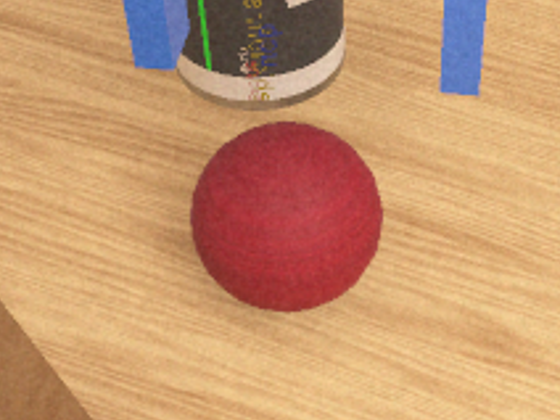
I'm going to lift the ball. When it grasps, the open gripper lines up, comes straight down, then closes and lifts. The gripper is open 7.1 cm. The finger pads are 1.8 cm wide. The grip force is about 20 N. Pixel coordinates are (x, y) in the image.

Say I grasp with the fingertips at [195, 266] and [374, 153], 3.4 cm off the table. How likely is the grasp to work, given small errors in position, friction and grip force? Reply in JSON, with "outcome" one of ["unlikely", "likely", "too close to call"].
{"outcome": "likely"}
